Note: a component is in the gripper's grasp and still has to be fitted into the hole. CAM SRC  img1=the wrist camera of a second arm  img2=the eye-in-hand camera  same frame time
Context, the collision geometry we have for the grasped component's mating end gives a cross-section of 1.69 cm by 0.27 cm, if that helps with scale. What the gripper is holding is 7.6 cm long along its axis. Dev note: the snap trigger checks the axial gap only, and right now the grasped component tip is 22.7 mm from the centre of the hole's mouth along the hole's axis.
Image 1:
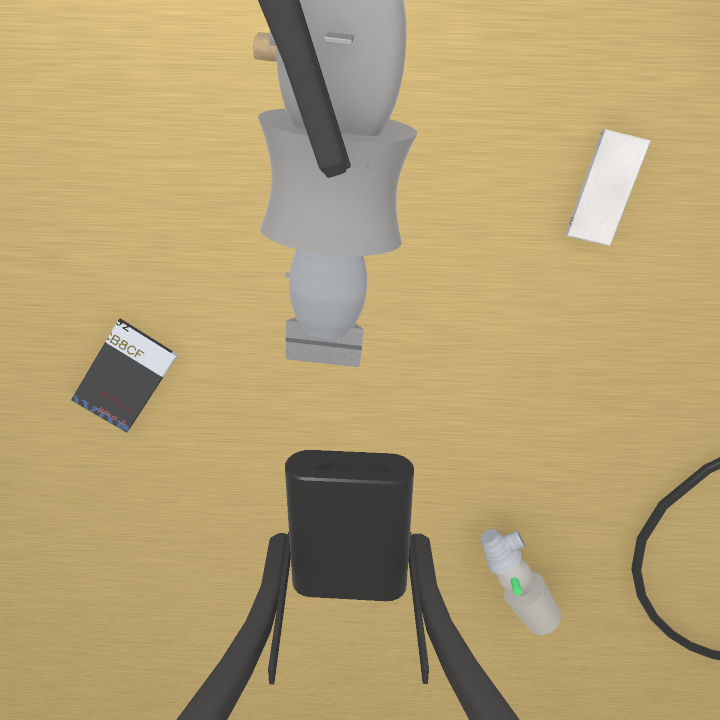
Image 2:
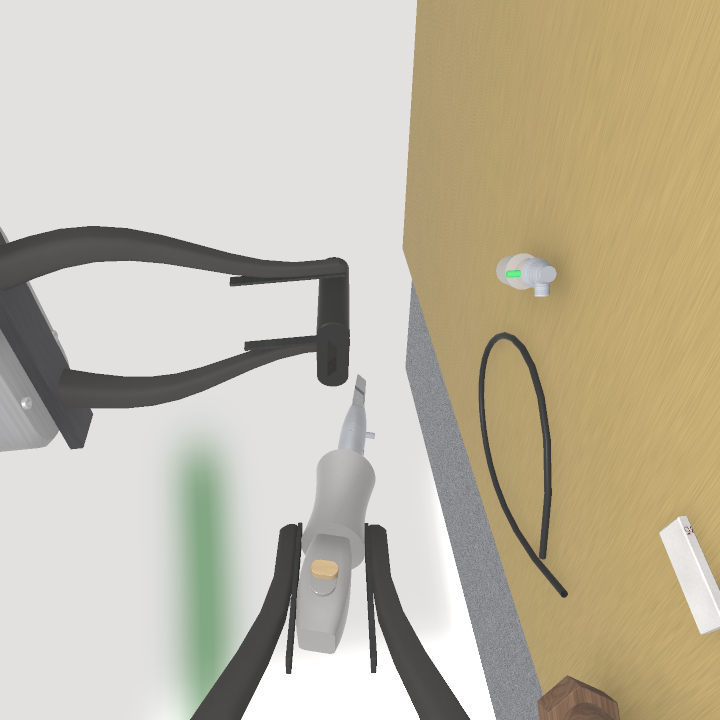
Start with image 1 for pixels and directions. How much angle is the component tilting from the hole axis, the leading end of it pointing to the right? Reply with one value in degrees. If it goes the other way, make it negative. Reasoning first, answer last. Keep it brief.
Leading end at (323, 359)
50 mm back along its center line: (337, 139)
If it were straight, that would be at (317, 128)
The difference has a component of 19.7 px to the right
At about 5.45 px/mm, that's 19.7 / 5.45 = 3.6 mm
Its back end leans asin(3.6 / 50) = 4° that way, so its leading end points to the left
Answer: -4

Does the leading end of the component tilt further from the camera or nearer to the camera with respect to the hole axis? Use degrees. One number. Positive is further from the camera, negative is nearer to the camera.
9

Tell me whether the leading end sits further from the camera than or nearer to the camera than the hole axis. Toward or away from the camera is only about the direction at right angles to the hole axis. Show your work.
Image 1: leading end at (323, 359), hole at (353, 465)
Image 2: leading end at (361, 390), hole at (332, 358)
Let g be the gap along the axis, d the offset away from image 1's camera, and s the offset to the right in image 1
s ≈ -6.6 mm
In image 1 it looks 24.0 mm out along the axis: 0.78 g + 0.62 d + 0.02 s = 24.0
In image 2 it looks 9.3 mm across the axis (right is positive): 0.99 d + 0.11 s = 9.3
Solving: g = 22.9 mm, d = 10.1 mm
Answer: further
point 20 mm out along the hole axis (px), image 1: (353, 392)
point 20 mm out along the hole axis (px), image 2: (331, 400)
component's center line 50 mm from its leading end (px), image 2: (334, 538)
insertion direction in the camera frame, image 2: [-0.02, -0.69, 0.73]
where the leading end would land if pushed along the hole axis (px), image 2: (359, 342)
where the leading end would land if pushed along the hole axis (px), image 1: (325, 440)

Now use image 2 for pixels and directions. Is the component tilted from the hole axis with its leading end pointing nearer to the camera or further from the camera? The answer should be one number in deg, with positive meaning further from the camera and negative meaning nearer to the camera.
-5

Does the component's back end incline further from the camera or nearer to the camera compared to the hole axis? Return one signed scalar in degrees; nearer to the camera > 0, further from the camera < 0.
-5
